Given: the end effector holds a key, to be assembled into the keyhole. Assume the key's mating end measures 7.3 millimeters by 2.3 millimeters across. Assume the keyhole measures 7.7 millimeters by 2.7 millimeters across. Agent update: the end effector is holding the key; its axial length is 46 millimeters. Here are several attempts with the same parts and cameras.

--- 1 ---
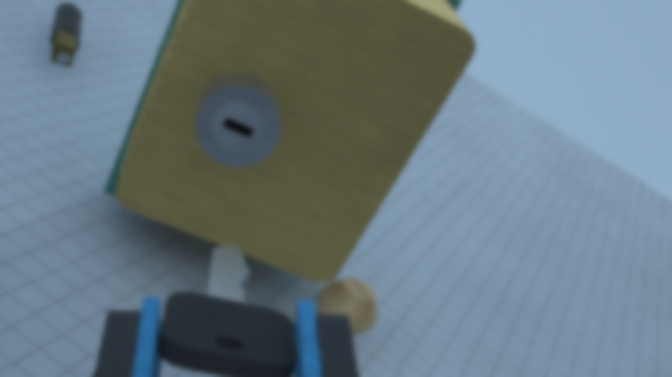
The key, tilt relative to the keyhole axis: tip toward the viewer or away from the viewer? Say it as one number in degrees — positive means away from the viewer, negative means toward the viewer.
12
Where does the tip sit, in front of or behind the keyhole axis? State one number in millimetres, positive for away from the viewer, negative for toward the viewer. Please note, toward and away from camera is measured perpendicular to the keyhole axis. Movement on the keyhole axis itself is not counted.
-1.7
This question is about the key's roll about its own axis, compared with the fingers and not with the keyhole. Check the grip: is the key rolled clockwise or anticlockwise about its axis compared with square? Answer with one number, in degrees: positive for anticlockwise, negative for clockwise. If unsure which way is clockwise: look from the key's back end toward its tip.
-11
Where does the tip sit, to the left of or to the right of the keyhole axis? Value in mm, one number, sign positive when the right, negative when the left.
-0.8
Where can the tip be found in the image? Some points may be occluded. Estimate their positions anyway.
(232, 252)
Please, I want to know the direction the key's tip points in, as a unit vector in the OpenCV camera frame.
[0.01, -0.42, 0.91]

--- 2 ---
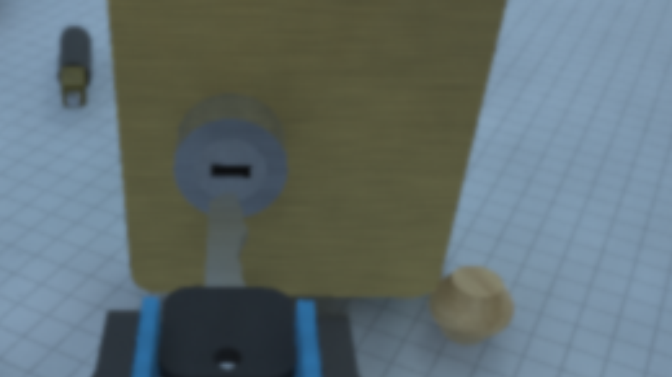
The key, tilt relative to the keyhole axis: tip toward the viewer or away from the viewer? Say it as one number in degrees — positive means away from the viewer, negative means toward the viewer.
0
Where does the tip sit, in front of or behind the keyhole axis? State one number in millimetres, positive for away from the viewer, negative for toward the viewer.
0.0
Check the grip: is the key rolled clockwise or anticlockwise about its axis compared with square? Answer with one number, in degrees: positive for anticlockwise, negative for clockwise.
0
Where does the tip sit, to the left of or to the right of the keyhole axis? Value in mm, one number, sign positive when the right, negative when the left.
0.0
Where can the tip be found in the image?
(230, 198)
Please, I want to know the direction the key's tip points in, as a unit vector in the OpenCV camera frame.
[0.00, -0.67, 0.74]

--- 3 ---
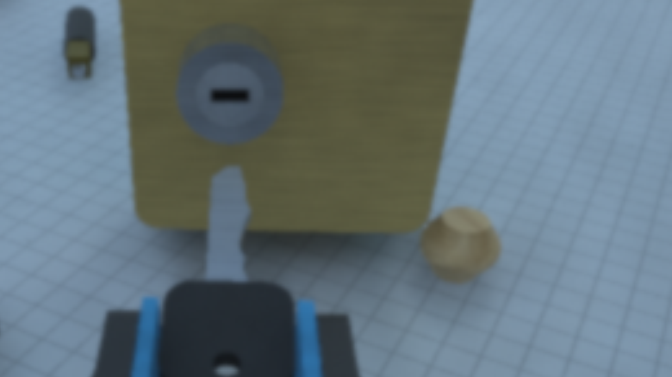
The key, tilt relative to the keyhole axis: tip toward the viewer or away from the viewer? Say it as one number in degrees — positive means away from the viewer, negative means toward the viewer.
-11
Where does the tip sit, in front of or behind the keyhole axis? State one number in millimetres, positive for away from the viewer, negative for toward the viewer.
1.4
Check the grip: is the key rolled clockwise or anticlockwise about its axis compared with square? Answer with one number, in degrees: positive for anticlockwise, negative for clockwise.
0
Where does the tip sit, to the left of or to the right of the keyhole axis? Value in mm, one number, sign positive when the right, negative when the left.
0.9
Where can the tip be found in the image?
(233, 171)
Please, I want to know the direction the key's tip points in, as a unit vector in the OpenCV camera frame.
[0.02, -0.78, 0.62]

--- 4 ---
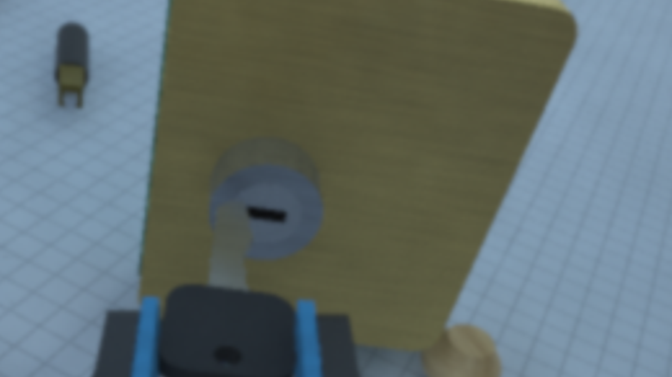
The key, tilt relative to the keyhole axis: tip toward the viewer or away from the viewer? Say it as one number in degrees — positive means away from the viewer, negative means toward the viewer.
3
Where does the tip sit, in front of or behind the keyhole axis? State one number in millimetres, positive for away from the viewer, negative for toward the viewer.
-4.4
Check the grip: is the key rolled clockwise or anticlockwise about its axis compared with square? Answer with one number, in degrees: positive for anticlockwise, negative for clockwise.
-6
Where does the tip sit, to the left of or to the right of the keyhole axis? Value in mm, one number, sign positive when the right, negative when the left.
-5.2
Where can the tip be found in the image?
(237, 206)
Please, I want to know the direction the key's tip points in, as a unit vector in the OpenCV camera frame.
[0.03, -0.64, 0.77]

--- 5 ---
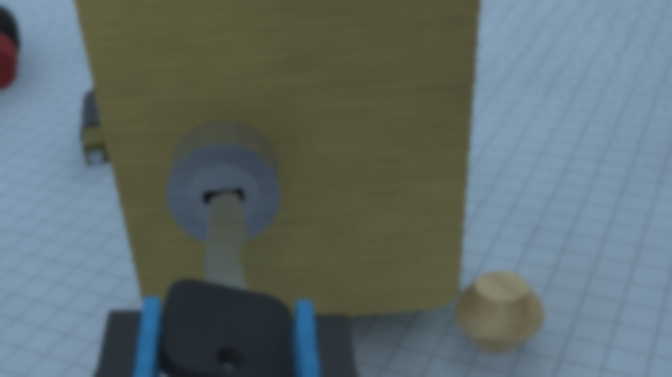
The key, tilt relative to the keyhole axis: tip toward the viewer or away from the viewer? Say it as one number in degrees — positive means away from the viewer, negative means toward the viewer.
-4
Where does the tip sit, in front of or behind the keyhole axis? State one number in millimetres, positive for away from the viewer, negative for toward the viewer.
-3.1
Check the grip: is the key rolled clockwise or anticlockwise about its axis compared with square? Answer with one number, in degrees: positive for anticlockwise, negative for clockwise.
-14
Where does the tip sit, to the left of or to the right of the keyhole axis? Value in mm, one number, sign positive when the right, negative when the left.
1.3
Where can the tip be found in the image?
(230, 198)
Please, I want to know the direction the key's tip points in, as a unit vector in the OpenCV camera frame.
[0.00, -0.67, 0.74]

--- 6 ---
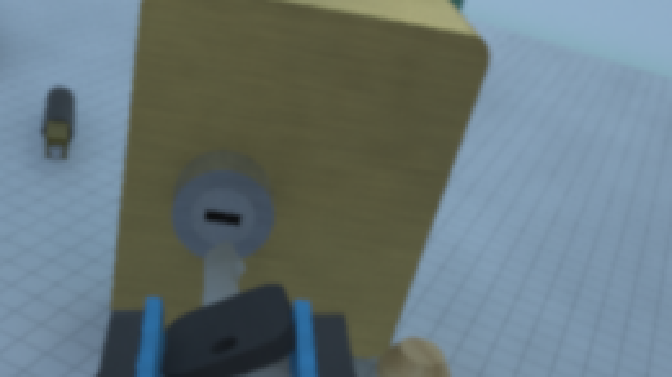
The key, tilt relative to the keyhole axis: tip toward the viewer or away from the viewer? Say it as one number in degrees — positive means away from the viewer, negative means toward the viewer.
9
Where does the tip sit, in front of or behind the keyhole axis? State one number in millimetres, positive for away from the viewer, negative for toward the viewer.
-4.5
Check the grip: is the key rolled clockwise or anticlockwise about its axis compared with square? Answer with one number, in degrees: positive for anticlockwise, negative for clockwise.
23
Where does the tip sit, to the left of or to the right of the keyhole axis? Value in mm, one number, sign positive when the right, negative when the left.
0.6
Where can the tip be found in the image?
(225, 247)
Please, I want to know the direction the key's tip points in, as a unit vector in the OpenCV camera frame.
[-0.03, -0.44, 0.90]

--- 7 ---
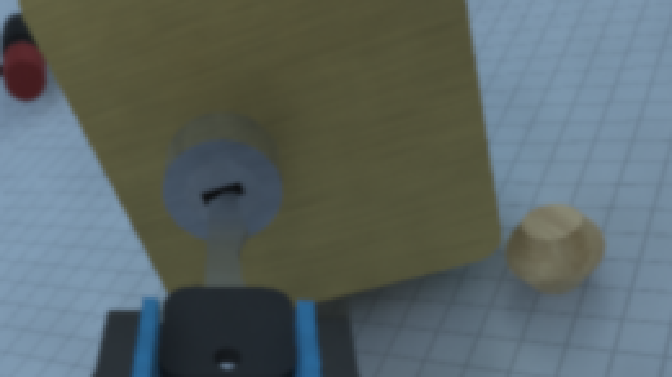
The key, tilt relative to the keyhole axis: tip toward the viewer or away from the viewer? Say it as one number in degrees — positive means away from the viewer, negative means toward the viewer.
0
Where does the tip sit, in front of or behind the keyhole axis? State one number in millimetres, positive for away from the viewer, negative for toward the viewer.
0.9
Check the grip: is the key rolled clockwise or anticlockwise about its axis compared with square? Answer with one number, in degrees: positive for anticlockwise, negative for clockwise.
0
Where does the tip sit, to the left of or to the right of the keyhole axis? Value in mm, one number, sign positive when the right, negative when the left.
1.4
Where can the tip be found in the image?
(230, 198)
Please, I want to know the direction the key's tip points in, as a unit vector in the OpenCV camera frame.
[0.00, -0.67, 0.74]

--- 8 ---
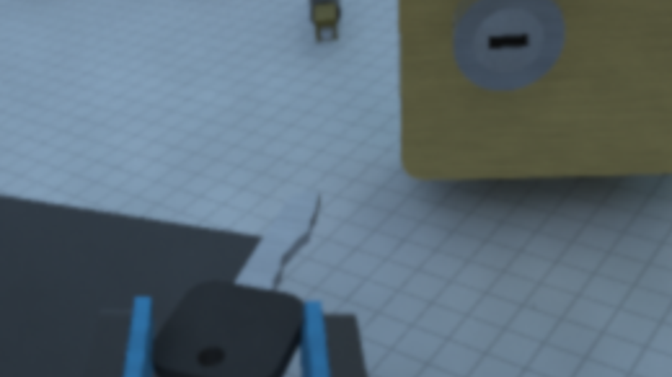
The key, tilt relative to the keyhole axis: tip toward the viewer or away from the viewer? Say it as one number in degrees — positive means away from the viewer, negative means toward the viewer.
-1
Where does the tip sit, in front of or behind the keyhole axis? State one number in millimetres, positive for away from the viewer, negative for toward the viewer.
7.1
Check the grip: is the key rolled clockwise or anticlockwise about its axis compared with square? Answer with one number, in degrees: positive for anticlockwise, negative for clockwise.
10
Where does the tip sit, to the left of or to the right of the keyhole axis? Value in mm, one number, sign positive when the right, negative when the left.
-33.7
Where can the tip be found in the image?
(314, 196)
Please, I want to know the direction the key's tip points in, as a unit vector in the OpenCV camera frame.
[0.39, -0.66, 0.64]
